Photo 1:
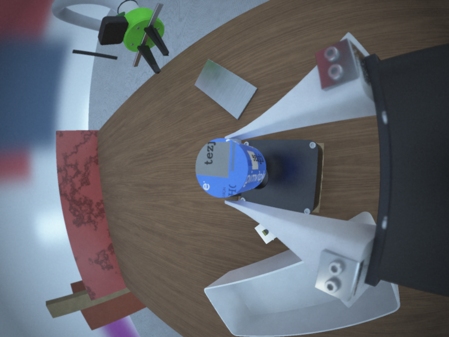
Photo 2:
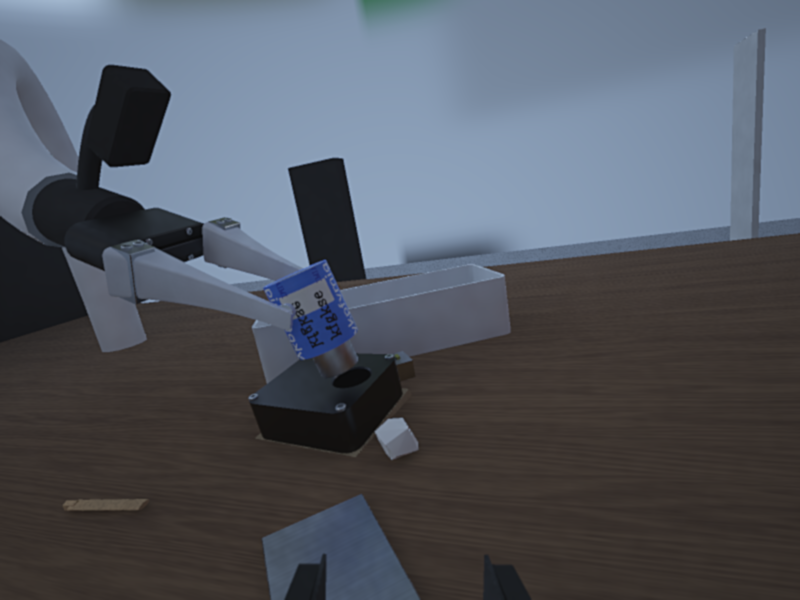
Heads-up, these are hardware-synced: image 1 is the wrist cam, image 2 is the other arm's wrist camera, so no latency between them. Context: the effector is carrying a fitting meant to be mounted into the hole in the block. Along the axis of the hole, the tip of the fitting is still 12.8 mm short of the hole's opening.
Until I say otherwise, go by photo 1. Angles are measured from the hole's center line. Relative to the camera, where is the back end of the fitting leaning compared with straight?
Toward the camera
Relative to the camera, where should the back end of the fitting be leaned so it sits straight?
Away from the camera
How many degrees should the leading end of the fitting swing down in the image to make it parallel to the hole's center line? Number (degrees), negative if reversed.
1
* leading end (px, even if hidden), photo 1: (250, 167)
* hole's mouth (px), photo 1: (256, 176)
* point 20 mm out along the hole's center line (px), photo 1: (247, 177)
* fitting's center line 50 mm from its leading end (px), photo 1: (231, 167)
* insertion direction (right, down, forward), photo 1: [0.62, 0.00, 0.78]
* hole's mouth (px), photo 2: (351, 377)
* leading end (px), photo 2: (340, 368)
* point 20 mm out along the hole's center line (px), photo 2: (344, 351)
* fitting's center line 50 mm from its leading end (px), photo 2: (308, 301)
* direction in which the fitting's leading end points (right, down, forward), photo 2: [0.39, 0.90, 0.20]
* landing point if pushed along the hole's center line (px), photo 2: (345, 384)
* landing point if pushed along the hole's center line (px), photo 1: (256, 167)
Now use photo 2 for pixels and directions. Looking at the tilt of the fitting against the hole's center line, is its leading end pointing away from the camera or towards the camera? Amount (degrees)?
towards, 8°
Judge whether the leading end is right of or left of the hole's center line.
left
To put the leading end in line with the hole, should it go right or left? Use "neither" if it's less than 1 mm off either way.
right
